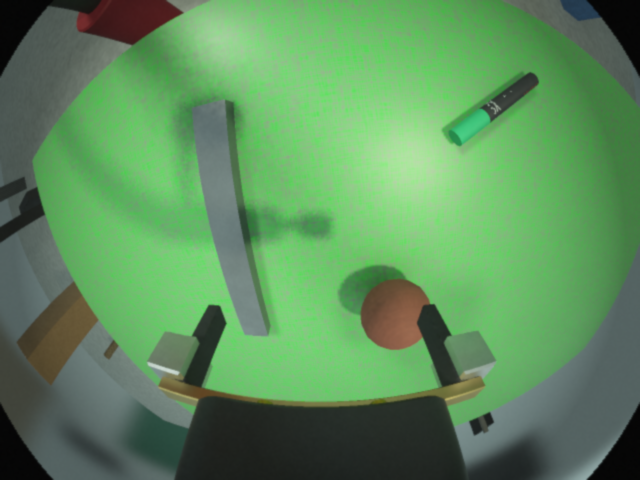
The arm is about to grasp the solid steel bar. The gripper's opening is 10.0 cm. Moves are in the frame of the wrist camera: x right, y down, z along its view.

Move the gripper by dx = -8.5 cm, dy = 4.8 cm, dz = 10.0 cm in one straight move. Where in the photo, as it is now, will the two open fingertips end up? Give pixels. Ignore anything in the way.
[194, 319] and [284, 328]

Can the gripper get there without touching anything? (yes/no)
yes

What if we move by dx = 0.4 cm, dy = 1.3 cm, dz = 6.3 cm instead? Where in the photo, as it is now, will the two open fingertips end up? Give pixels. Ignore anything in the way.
[262, 304] and [389, 304]

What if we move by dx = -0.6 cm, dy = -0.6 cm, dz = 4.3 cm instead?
[240, 285] and [385, 286]

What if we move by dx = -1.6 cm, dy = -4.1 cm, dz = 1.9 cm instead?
[211, 235] and [382, 234]
